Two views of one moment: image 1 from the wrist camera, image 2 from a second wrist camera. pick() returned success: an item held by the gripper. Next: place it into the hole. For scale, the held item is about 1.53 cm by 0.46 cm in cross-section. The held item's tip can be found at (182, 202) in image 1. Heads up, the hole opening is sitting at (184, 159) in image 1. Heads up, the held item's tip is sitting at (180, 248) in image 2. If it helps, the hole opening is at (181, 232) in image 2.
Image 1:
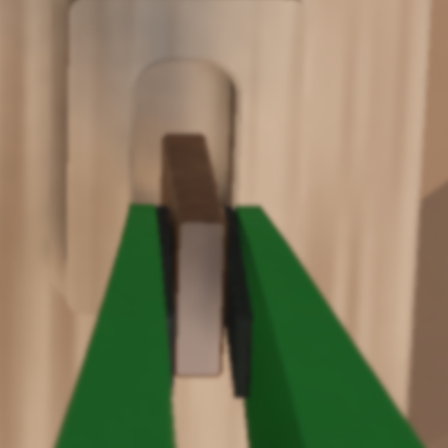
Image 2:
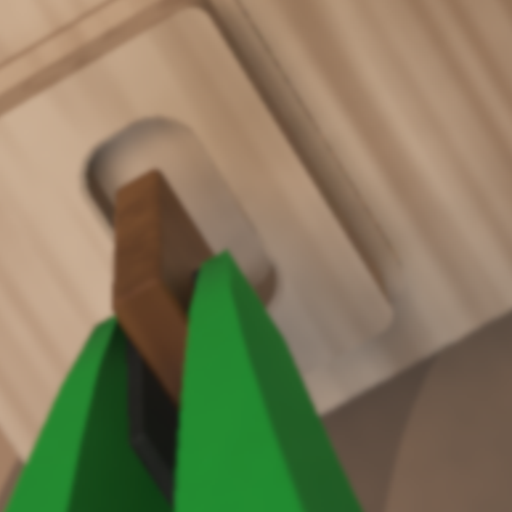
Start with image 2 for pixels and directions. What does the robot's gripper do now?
It's lined up and straight, so push it straight in.
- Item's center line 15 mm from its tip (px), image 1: (191, 255)
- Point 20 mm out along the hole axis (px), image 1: (197, 223)
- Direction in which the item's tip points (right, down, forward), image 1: [-0.03, -0.22, 0.98]
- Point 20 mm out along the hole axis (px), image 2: (186, 318)
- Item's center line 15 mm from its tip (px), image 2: (183, 315)
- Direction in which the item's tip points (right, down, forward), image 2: [0.02, -0.26, 0.97]
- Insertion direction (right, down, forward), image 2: [0.02, -0.25, 0.97]
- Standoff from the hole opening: 9.0 mm
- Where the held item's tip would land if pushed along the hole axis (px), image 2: (179, 212)
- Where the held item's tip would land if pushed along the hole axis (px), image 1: (177, 174)
